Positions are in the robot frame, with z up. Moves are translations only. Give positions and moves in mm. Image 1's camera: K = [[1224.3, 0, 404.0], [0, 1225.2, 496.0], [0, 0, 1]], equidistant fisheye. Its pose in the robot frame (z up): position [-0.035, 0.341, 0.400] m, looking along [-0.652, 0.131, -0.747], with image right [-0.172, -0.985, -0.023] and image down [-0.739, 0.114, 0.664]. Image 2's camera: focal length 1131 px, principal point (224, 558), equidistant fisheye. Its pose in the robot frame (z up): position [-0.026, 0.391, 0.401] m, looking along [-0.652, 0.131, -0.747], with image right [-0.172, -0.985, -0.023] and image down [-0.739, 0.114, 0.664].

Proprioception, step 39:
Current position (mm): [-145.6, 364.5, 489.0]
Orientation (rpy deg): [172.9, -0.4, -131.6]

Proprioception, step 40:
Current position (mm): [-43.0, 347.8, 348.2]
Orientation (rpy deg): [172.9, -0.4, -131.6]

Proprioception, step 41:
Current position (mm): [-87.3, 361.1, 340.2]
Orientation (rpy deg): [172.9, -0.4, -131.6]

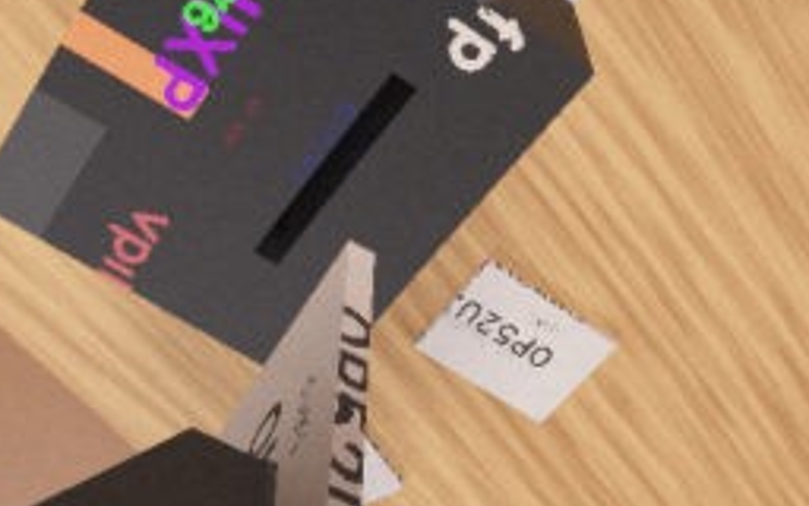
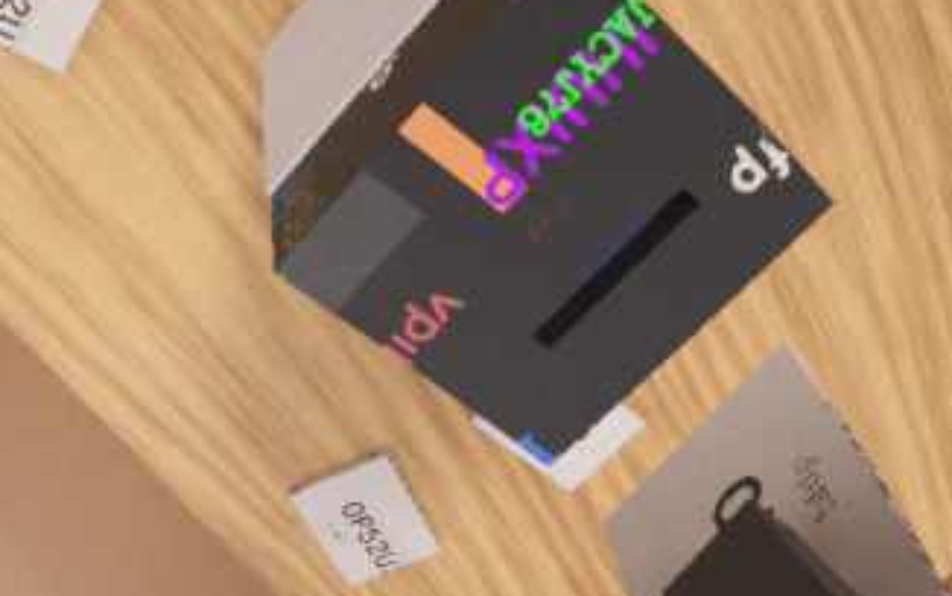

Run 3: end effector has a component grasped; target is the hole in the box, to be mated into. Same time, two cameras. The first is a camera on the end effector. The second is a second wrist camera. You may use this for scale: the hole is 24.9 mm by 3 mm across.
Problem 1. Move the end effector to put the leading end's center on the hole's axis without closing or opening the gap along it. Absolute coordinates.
[-88.2, 359.9, 340.2]
